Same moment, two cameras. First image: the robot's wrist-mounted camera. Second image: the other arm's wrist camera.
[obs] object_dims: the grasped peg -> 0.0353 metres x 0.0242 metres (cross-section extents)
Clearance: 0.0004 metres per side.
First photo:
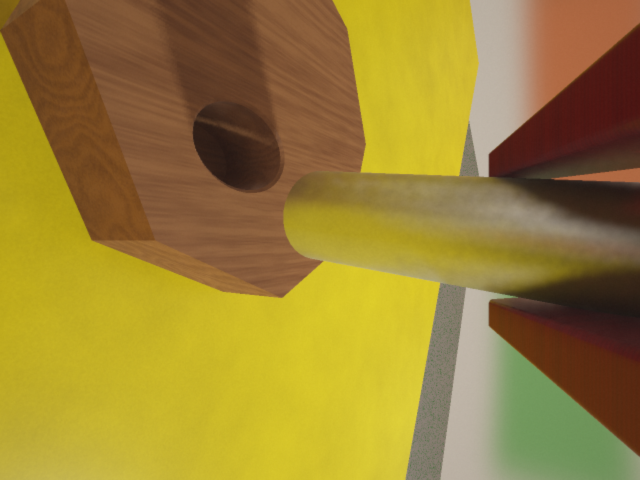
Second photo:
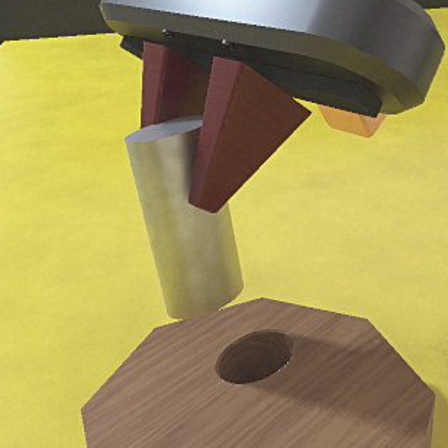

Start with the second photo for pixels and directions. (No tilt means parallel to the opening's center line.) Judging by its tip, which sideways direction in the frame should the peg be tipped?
Left

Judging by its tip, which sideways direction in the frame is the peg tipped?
Right

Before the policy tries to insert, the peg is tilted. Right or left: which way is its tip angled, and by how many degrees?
Right, 4 degrees

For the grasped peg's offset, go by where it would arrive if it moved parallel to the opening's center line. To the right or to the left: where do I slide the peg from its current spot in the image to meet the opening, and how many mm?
To the right, 18 mm

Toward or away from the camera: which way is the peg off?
Away from the camera

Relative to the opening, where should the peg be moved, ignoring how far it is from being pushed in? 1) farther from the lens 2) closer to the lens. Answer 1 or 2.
2

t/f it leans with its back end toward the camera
false

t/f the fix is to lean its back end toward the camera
true
